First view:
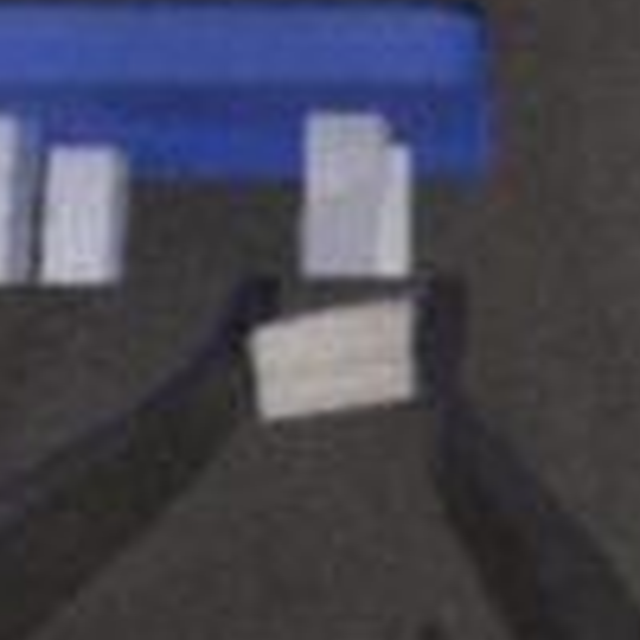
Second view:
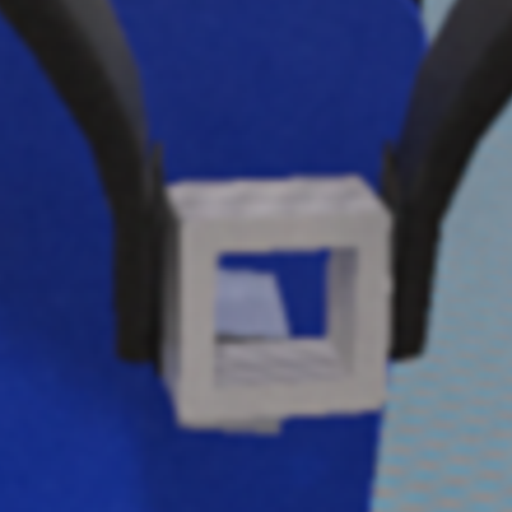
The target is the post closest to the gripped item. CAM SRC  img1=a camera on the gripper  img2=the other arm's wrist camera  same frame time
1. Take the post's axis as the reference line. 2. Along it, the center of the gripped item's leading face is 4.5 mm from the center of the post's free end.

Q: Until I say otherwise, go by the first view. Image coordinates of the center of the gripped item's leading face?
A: (343,311)
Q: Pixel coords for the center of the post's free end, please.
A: (345,275)
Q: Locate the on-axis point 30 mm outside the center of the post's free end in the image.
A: (339,509)
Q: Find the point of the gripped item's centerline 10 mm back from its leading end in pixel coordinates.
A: (353,392)
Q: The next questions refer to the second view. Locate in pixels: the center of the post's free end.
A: (233,382)
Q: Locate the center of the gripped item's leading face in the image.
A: (261,278)
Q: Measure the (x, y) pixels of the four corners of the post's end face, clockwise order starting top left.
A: (187,330), (289,338), (278,433), (178,426)
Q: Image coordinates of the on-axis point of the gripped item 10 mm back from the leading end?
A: (284,315)
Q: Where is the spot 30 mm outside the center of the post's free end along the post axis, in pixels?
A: (254,501)
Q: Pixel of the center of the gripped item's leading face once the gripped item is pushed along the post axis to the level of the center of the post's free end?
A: (258,264)
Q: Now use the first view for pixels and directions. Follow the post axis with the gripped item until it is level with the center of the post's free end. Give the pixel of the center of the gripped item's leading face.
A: (344,274)
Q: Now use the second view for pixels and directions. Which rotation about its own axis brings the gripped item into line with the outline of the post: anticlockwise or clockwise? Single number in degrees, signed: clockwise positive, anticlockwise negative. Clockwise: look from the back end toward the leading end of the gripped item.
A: 5.2
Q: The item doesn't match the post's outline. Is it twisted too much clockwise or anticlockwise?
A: anticlockwise
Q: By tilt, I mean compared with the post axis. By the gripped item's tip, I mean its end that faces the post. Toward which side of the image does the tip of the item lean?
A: Left
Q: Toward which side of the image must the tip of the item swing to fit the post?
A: Right
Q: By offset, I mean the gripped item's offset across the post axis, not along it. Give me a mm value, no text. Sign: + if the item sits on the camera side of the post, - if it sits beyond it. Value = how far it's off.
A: 11.0
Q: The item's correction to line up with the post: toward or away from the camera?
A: Away
